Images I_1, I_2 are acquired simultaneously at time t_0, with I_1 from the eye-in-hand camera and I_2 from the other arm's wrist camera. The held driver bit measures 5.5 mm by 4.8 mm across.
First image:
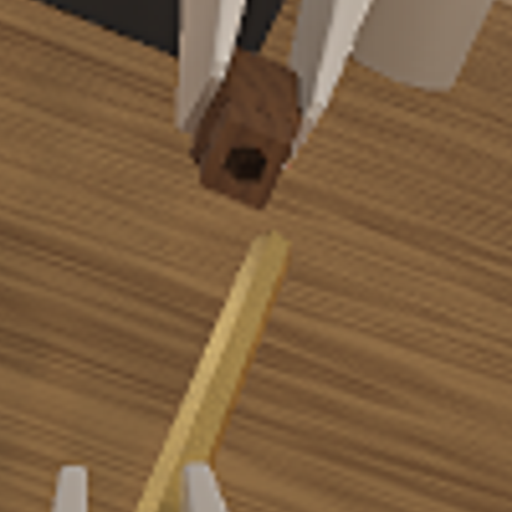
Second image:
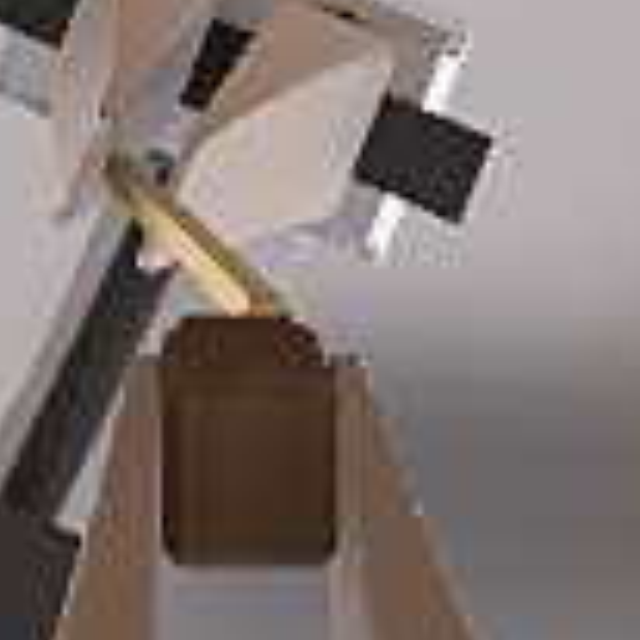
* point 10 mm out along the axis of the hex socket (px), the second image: (231, 351)
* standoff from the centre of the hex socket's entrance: 21 mm
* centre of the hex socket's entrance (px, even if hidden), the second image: (236, 381)
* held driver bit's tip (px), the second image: (269, 322)
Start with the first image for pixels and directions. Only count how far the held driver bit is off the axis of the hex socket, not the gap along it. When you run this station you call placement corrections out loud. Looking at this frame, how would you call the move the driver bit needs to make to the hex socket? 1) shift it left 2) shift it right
1
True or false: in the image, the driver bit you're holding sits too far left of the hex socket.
False
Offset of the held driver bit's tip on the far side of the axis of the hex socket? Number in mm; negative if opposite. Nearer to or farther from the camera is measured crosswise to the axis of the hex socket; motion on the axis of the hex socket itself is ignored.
1
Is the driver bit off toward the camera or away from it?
away
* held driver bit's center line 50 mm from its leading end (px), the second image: (166, 219)
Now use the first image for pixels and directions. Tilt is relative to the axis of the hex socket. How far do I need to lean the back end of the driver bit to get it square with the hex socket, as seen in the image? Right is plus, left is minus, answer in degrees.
10°
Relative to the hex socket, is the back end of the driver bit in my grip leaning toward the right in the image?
No
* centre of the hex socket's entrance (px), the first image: (245, 165)
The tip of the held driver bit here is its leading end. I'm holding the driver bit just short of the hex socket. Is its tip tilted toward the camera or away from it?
Away from the camera.
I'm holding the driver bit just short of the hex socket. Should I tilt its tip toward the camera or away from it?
Toward the camera.
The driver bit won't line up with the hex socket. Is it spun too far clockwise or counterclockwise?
It's spun 22° too far counterclockwise.
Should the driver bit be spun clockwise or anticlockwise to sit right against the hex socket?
clockwise
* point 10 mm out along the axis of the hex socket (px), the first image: (244, 198)
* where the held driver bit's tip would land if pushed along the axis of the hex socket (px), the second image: (283, 384)
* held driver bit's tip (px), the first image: (272, 248)
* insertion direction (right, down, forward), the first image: [0.12, -0.28, 0.95]
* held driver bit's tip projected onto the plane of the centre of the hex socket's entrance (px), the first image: (271, 175)
